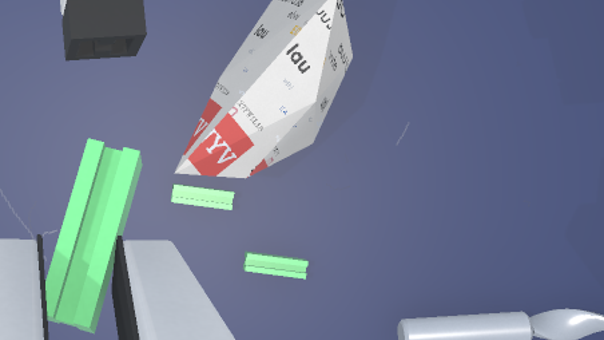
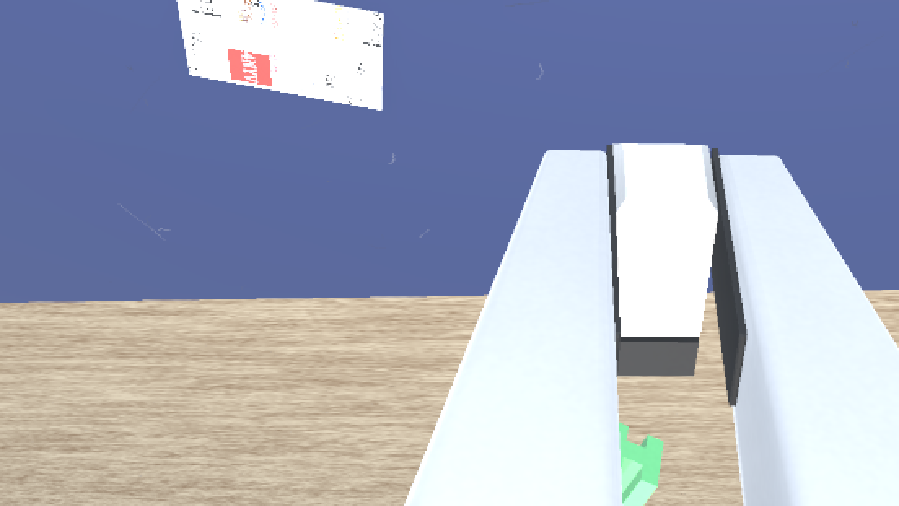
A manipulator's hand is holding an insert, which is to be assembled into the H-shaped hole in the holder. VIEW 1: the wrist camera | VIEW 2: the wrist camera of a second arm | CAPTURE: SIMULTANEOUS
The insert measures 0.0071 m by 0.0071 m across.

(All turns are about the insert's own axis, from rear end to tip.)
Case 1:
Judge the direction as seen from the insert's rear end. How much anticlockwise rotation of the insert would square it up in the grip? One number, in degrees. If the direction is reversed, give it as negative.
-11.5

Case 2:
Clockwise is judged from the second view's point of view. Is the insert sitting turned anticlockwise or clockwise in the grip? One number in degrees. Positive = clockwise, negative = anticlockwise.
11.5

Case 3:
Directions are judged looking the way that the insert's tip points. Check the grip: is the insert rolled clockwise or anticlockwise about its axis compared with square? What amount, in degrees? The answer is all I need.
Anticlockwise, 11.5 degrees

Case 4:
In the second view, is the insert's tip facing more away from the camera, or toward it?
Toward

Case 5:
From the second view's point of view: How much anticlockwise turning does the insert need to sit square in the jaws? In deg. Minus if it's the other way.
11.5
